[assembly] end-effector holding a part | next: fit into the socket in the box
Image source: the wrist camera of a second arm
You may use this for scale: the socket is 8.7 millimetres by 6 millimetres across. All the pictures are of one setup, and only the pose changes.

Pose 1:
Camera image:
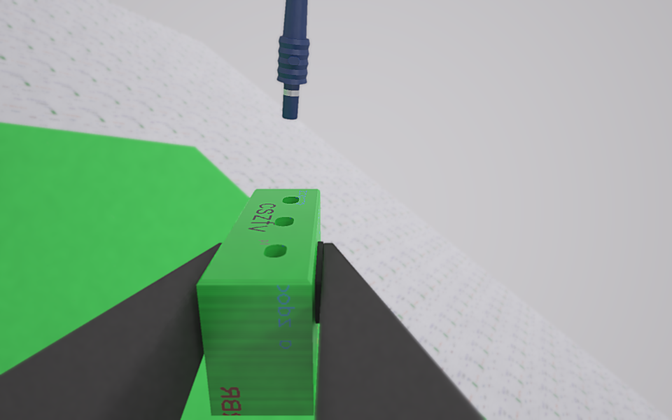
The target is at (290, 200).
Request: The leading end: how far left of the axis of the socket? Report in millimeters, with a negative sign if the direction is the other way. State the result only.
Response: -0.5

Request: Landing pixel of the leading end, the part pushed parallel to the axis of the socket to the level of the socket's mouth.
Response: (292, 198)

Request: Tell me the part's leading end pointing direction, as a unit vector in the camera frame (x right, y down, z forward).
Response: [-0.10, 0.90, 0.42]

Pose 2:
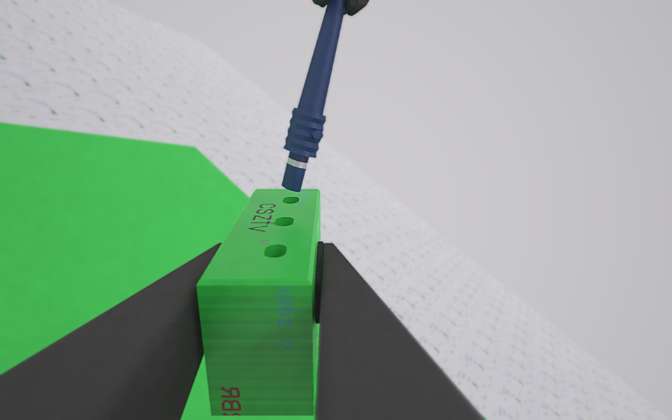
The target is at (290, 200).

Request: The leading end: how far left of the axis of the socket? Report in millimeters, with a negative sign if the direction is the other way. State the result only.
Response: -0.1

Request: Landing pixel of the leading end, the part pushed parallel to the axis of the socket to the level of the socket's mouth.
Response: (291, 210)

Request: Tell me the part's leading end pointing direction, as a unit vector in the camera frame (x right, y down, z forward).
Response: [-0.26, 0.95, 0.20]

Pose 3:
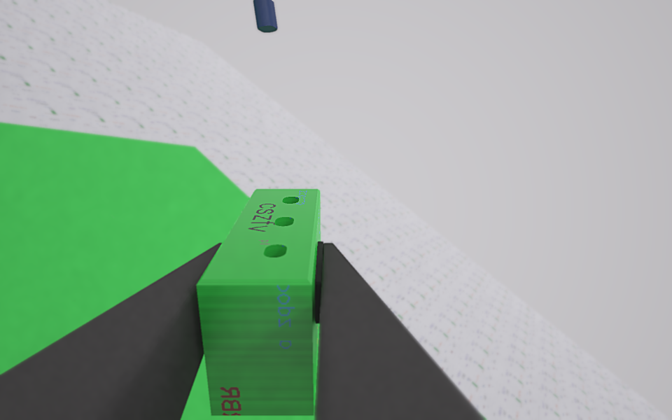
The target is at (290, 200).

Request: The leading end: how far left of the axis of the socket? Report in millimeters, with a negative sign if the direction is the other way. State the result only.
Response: 5.6

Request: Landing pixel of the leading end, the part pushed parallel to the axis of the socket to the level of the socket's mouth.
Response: (275, 205)

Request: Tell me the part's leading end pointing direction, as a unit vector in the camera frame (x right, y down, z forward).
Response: [0.14, 0.98, 0.13]

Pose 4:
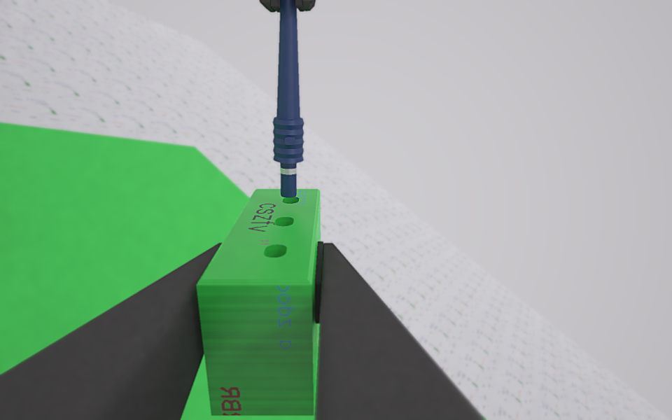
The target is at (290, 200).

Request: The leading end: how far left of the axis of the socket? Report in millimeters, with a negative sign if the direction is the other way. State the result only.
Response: 0.8

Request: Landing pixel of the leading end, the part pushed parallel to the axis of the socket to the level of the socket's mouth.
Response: (288, 206)

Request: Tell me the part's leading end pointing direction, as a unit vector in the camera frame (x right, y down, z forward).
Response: [-0.03, 0.95, 0.30]

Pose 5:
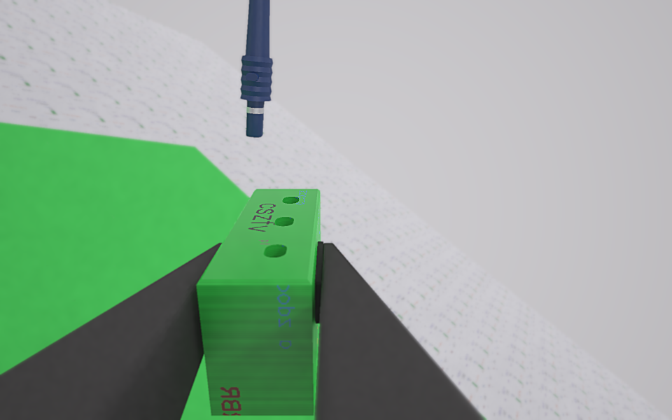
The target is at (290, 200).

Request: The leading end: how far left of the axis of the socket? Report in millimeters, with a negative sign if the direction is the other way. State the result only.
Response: 11.9

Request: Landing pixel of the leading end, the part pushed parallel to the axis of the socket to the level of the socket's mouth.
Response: (258, 200)

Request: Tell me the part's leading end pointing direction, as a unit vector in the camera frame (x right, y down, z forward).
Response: [-0.09, 0.94, 0.31]

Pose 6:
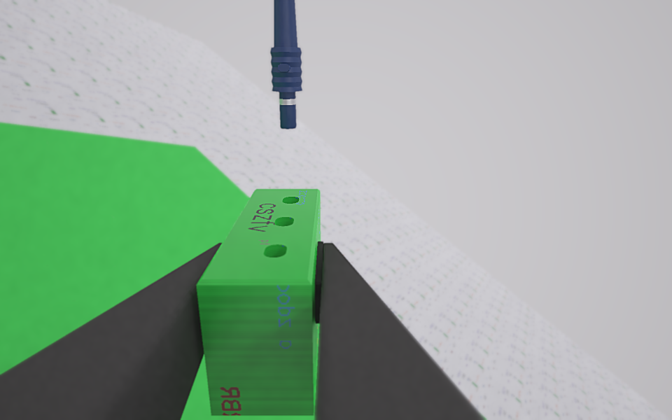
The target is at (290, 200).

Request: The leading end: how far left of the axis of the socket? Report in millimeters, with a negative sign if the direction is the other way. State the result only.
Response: 0.0

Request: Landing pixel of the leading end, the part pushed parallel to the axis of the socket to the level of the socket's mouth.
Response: (290, 200)

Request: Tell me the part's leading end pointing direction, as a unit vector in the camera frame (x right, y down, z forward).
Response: [0.00, 0.95, 0.32]

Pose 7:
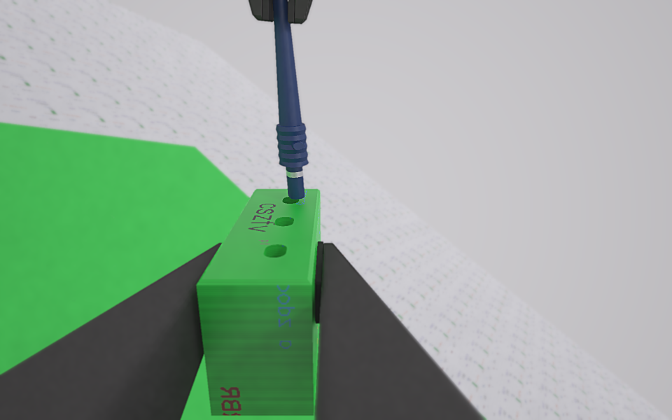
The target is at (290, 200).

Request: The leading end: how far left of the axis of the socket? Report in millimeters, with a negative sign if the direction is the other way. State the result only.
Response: -2.1

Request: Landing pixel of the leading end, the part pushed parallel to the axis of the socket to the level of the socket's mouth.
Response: (296, 200)

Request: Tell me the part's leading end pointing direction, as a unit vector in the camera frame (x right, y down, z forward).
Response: [0.05, 0.95, 0.32]

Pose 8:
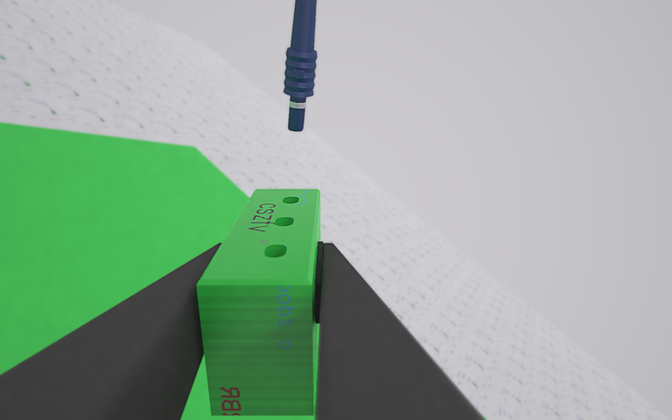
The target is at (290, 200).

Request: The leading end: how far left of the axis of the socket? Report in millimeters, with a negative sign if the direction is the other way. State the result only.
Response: -2.5

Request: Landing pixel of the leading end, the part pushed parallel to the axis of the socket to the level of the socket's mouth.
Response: (297, 200)

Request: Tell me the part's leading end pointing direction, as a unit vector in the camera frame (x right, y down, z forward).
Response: [-0.12, 0.89, 0.44]
